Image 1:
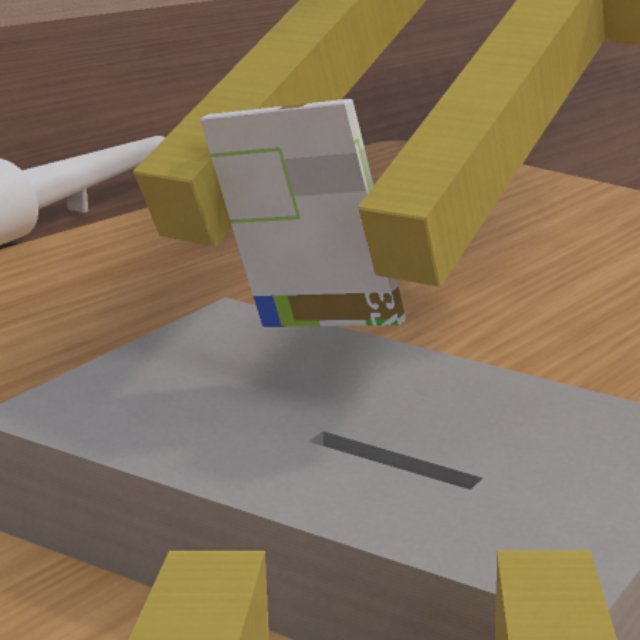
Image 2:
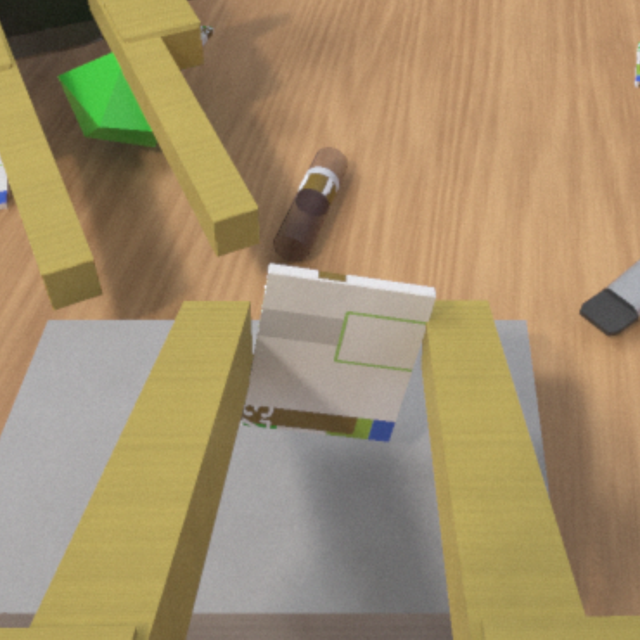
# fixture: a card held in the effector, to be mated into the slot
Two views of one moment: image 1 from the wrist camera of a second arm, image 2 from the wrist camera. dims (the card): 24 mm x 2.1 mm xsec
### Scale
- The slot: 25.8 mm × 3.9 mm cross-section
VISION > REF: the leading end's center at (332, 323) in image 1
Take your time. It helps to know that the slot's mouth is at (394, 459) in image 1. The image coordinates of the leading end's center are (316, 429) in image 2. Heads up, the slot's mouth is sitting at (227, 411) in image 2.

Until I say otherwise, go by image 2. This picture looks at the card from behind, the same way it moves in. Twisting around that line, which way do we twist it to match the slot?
Clockwise.
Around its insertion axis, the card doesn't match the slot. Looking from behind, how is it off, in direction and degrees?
Counter-clockwise by 2°
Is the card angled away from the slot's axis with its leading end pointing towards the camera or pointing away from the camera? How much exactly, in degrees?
3° towards
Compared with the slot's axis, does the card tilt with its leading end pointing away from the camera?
No
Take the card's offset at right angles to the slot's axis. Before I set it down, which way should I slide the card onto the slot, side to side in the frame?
Left
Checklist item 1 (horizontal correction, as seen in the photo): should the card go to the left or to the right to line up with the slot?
Left
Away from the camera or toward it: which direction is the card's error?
Toward the camera.
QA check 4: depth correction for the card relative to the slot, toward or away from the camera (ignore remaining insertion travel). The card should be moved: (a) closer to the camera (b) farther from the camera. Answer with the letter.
b
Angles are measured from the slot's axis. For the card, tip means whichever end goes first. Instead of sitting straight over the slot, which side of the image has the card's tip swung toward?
Left
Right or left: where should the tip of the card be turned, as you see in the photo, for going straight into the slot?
right
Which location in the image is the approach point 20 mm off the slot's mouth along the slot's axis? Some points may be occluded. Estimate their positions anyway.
(210, 339)
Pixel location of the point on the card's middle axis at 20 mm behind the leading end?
(338, 340)
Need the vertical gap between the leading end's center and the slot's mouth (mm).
12.0
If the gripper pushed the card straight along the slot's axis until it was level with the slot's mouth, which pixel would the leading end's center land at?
(321, 470)
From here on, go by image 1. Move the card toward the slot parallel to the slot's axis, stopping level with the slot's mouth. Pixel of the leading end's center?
(332, 397)
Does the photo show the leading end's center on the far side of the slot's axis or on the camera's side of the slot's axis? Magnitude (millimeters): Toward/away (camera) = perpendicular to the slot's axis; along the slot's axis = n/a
19.9 mm to the far side
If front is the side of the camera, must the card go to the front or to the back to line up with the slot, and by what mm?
To the front, 19.9 mm.
